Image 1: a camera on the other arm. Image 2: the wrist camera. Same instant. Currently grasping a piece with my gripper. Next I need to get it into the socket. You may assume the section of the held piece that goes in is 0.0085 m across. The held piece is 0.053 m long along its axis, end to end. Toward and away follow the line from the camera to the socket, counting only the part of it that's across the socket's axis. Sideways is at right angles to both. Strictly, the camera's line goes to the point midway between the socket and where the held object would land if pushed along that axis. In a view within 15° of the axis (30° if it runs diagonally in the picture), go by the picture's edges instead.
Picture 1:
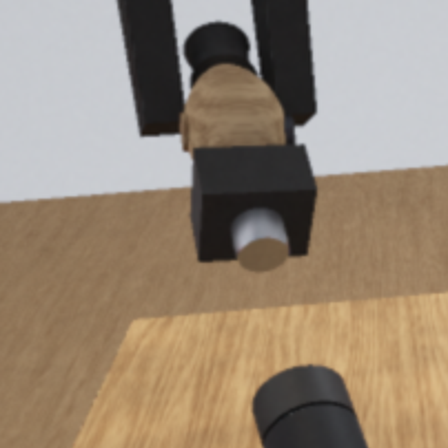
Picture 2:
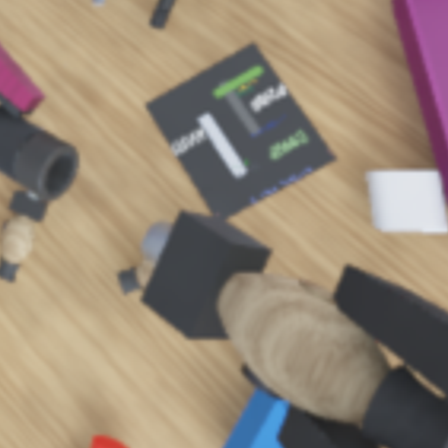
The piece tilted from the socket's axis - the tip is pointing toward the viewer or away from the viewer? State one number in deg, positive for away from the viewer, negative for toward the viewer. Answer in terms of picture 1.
+5
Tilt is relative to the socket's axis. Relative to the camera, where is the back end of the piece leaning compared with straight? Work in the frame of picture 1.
Toward the camera
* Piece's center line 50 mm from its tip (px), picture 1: [219, 59]
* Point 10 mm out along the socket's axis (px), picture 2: [96, 195]
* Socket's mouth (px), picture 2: [60, 174]
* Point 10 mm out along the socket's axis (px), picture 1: [283, 348]
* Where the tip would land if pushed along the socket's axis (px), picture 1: [304, 378]
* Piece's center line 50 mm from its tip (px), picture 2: [430, 434]
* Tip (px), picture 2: [155, 239]
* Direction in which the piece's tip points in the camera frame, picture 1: [0.25, 0.75, -0.61]
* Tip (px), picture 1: [263, 255]
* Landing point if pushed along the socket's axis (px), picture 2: [50, 174]
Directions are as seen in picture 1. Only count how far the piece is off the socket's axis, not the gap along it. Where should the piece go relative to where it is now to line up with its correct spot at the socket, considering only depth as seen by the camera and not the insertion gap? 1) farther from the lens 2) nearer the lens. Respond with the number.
1
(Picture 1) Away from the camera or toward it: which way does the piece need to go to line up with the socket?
away
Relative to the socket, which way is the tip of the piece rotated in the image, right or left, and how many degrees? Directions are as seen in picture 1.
Left, 4 degrees
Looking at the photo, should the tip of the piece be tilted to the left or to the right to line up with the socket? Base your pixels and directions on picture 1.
To the right.
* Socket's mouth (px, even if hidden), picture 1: [298, 396]
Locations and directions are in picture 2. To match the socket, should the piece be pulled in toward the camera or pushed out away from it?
Pushed out
